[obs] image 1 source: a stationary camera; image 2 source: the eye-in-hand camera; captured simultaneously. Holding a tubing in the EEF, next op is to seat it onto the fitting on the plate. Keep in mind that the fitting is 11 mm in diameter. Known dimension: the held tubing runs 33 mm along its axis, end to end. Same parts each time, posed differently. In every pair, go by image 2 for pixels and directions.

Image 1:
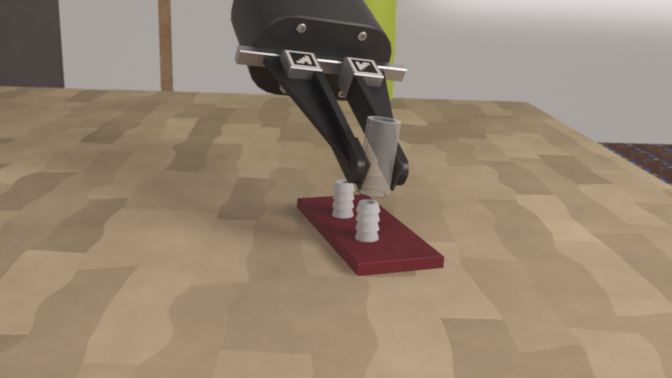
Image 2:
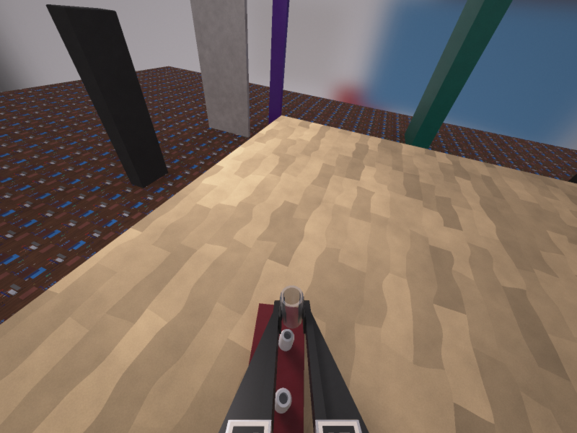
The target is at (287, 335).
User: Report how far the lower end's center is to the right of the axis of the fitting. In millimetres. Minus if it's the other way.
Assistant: 0

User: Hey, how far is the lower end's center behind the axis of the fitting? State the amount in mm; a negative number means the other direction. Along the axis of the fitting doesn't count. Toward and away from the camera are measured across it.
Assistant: 10

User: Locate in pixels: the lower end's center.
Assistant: (292, 318)

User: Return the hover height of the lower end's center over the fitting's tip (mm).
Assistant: 7

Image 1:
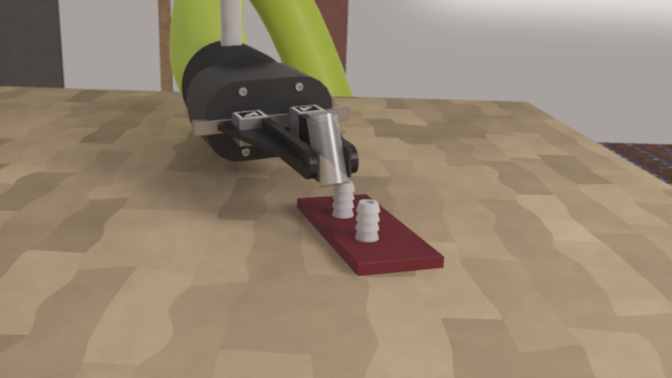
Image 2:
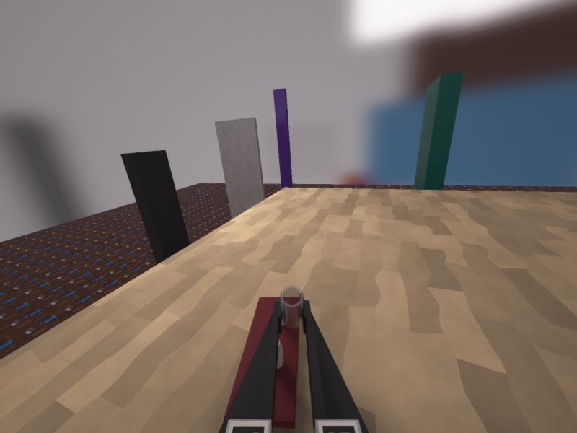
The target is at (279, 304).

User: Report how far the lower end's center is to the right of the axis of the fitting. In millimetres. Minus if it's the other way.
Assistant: 8

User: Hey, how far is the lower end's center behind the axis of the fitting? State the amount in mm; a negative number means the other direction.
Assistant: -20

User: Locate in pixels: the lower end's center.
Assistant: (292, 318)

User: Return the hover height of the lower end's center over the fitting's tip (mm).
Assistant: 4

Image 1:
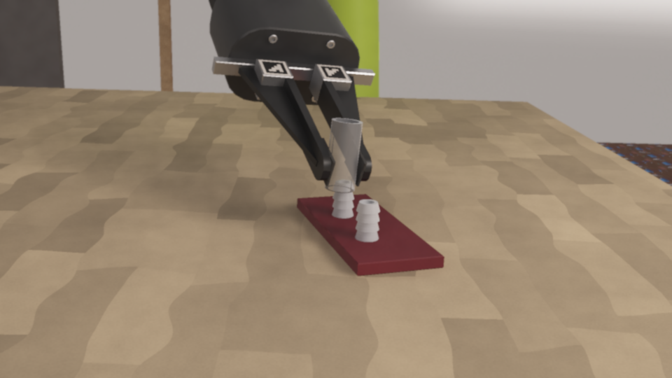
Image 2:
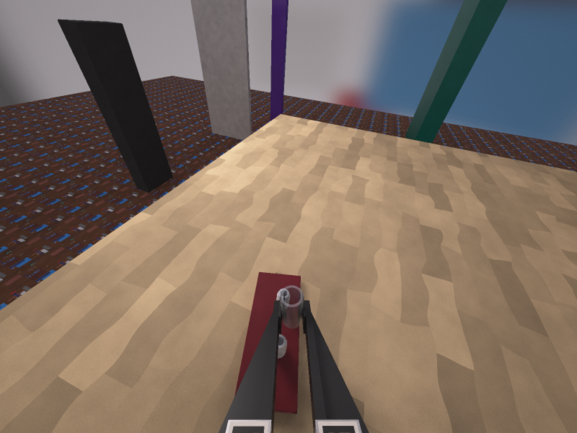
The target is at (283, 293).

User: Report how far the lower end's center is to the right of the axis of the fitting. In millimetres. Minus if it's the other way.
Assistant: 9

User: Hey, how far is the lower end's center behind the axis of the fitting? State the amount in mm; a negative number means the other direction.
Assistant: -19

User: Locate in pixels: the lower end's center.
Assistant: (292, 318)

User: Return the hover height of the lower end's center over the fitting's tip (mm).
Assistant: 1

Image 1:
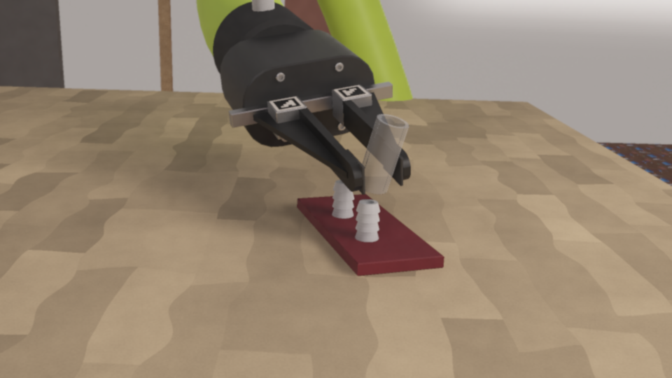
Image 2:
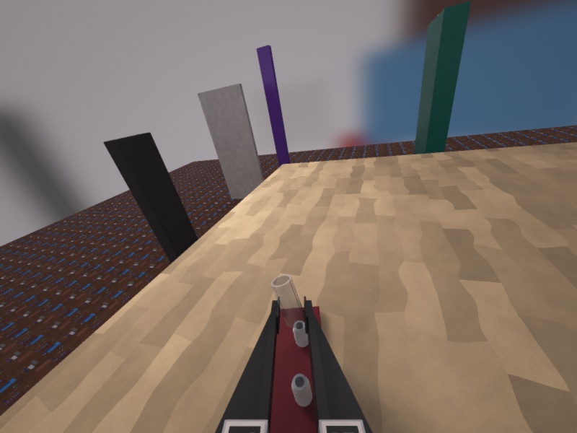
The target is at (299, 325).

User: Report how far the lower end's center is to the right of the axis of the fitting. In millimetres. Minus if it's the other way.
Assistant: -1

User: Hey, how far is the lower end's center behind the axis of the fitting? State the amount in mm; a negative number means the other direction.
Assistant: 0

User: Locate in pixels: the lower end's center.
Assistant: (295, 320)

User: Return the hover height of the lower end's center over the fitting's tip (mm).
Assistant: 7

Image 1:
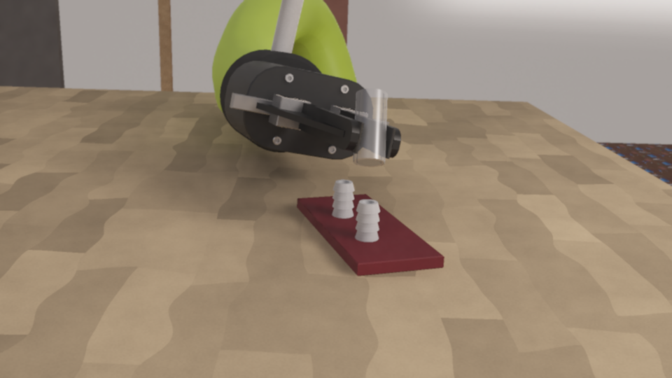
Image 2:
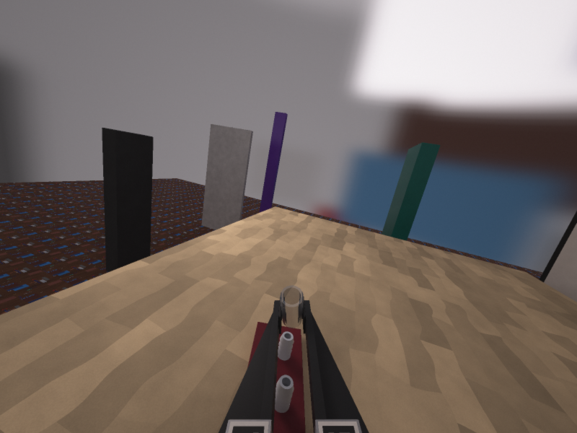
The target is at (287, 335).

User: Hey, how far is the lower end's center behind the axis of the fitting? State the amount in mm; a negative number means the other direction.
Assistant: -2

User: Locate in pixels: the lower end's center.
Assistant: (292, 318)

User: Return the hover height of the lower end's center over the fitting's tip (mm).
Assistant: 18

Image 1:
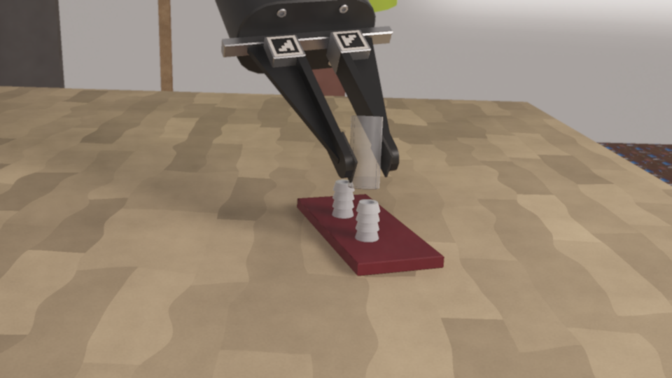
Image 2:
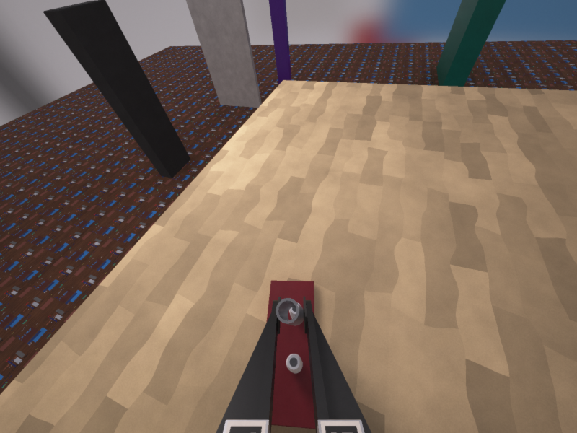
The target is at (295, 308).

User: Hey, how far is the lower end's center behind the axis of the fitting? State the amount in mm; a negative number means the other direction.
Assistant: -6

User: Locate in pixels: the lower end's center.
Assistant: (295, 314)

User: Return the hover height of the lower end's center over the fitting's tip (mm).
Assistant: 5
